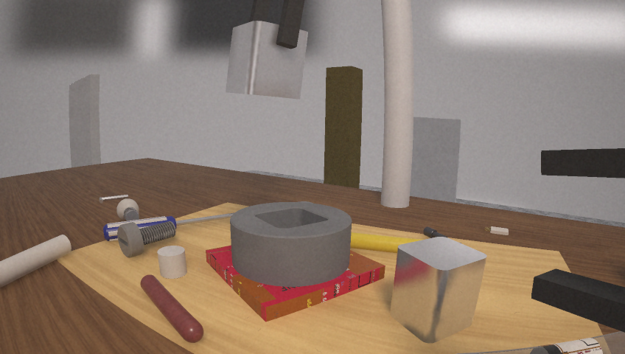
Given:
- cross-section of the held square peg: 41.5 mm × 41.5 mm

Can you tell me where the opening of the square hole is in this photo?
(290, 216)
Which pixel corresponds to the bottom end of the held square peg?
(261, 95)
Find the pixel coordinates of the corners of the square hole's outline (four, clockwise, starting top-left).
(251, 213), (298, 206), (331, 219), (281, 229)
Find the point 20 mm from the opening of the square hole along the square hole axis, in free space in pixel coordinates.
(290, 190)
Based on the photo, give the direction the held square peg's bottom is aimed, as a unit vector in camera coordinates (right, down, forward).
[-0.12, 0.96, 0.24]
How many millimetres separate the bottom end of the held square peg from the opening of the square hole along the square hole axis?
88.7 mm
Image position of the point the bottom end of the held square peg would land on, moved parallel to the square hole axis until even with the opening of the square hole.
(262, 220)
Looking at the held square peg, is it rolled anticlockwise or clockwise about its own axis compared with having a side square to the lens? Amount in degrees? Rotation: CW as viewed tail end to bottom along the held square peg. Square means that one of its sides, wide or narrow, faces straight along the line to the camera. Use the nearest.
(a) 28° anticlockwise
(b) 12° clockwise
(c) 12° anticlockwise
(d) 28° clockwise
a
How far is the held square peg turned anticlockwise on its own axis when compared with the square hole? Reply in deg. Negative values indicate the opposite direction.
0
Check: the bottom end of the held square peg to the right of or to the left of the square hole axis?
Left
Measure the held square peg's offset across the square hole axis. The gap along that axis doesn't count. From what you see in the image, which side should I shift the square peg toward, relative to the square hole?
The right
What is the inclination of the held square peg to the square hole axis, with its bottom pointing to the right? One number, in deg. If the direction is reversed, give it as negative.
-5
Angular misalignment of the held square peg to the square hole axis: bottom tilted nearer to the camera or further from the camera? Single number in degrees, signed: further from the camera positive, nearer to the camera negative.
4
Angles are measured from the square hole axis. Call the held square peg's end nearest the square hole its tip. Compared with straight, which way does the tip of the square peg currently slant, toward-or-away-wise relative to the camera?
Away from the camera
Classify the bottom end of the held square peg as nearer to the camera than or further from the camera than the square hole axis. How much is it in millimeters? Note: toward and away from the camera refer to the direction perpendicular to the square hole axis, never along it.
Hard to tell from this view: probably between 18.0 mm nearer and 7.0 mm nearer. I'd look again from closer, or from another side.
